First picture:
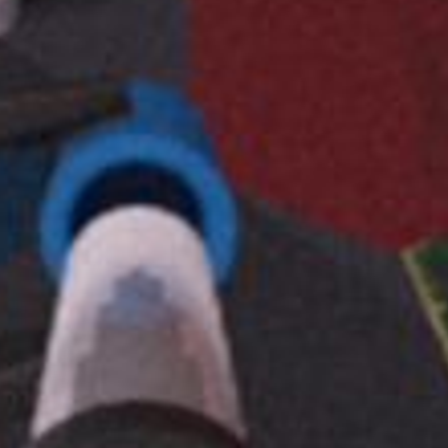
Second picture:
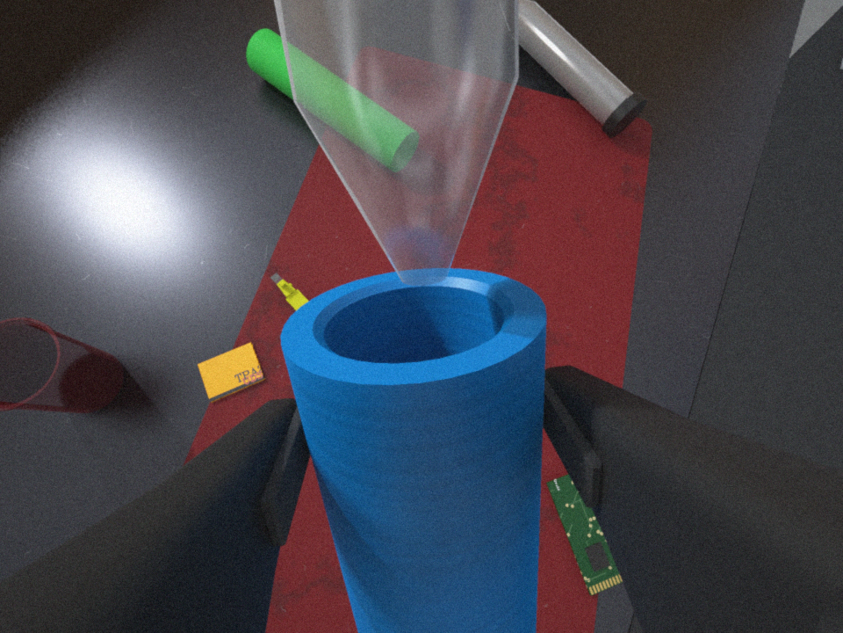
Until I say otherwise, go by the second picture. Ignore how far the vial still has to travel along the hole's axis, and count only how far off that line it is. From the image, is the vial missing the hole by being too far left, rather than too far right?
No
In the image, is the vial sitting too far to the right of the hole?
Yes
